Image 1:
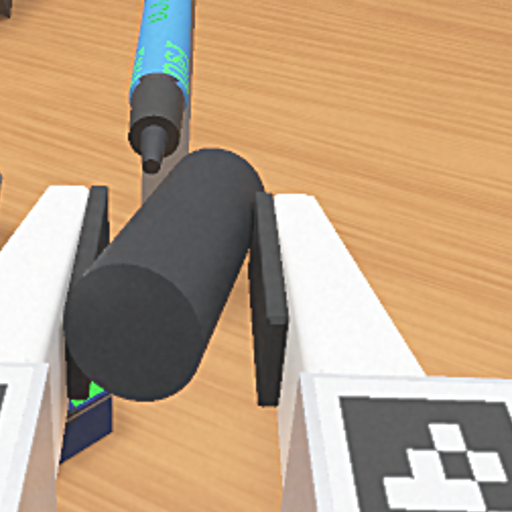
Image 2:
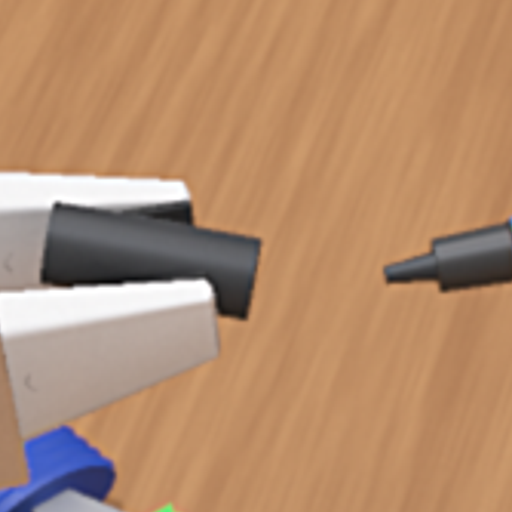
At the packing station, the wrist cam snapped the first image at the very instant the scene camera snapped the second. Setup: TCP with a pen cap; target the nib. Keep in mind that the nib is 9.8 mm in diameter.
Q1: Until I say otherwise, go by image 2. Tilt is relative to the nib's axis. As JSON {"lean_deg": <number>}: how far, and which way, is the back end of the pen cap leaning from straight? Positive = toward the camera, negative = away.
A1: {"lean_deg": -3}
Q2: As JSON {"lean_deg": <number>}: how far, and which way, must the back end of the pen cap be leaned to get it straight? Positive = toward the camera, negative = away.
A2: {"lean_deg": 3}
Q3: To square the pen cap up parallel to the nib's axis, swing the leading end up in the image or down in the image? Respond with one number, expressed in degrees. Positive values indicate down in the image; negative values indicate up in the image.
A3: -21
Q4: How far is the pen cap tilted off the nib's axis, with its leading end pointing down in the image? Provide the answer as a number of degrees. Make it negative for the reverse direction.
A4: 21
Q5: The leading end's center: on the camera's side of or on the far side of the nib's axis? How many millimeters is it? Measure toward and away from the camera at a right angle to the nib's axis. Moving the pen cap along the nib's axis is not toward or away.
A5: Camera's side, 14.4 mm
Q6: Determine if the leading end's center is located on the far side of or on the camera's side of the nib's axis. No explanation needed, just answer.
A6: Camera's side
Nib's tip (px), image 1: [151, 167]
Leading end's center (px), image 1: [216, 196]
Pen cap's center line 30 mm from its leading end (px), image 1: [141, 317]
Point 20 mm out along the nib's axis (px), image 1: [142, 253]
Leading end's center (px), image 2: [255, 279]
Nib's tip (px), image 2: [384, 275]
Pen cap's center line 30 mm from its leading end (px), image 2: [64, 245]
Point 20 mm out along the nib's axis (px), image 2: [262, 298]
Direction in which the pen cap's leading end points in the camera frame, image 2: [0.98, 0.18, 0.09]
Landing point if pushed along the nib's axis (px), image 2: [388, 255]
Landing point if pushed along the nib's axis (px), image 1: [214, 109]
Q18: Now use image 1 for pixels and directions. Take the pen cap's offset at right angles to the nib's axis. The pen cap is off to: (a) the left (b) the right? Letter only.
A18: b
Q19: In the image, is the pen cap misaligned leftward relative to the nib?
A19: No
